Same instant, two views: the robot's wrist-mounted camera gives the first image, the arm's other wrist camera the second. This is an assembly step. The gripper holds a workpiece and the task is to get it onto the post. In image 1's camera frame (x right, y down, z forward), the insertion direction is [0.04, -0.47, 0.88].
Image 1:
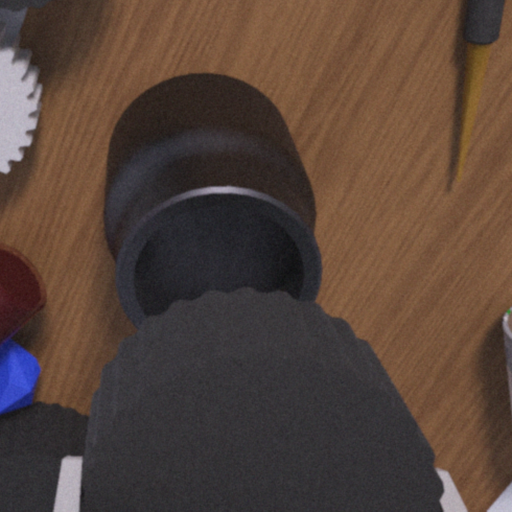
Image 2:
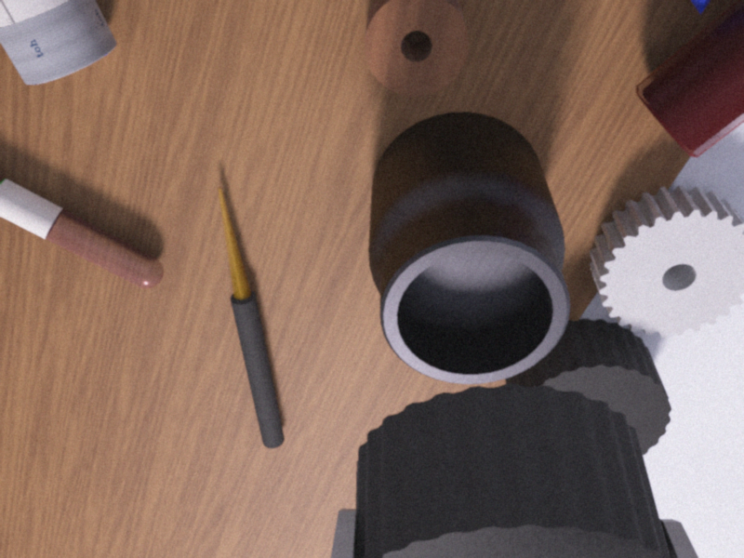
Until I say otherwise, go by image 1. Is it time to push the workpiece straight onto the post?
No. Tilt the workpiece's tail end 12° away from the camera, pivoting on its leading end. Shift the workpiece 1.0 mm toward the camera. Then slide it straight on.
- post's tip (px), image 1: (218, 280)
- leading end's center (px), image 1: (241, 429)
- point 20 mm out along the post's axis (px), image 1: (227, 335)
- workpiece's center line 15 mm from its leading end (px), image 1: (251, 480)
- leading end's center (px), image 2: (495, 462)
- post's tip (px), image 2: (474, 317)
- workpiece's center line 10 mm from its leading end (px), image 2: (501, 511)
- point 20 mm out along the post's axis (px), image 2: (482, 374)
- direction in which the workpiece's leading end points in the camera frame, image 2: [0.01, -0.74, 0.67]
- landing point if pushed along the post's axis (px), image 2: (474, 314)
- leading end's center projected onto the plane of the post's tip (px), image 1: (218, 284)
